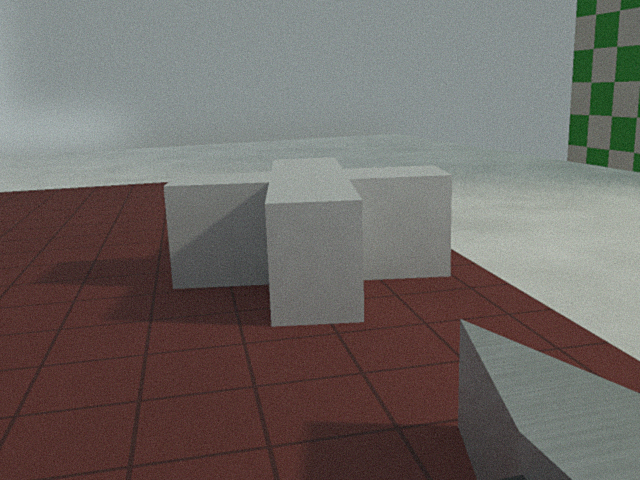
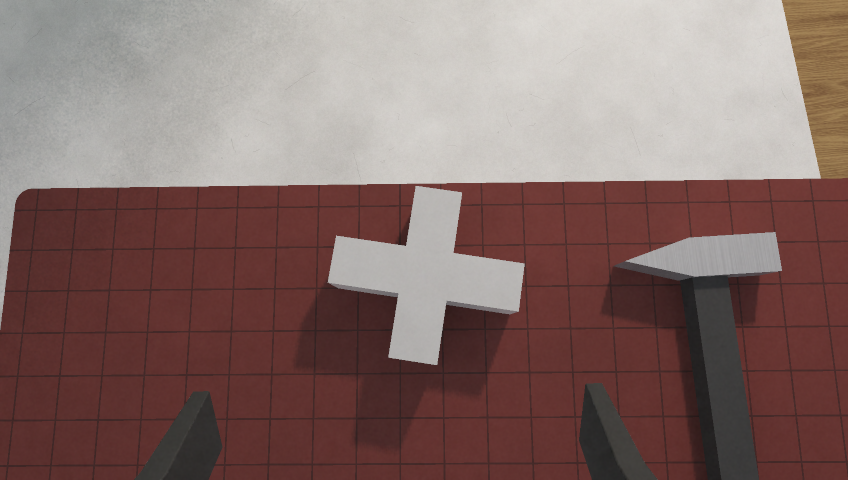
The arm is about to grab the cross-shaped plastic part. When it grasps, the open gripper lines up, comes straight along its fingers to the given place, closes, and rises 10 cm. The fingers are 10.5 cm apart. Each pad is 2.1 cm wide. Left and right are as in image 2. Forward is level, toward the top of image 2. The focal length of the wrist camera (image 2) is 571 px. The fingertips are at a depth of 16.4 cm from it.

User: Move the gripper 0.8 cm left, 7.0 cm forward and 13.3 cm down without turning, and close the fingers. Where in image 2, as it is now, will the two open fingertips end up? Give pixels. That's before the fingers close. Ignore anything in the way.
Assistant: (302, 250) and (497, 246)

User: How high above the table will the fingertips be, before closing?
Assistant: 1.3 cm

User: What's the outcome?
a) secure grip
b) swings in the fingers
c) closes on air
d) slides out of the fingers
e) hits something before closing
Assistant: e

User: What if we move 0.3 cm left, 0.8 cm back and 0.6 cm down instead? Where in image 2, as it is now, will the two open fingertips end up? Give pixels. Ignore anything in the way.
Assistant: (213, 445) and (569, 438)
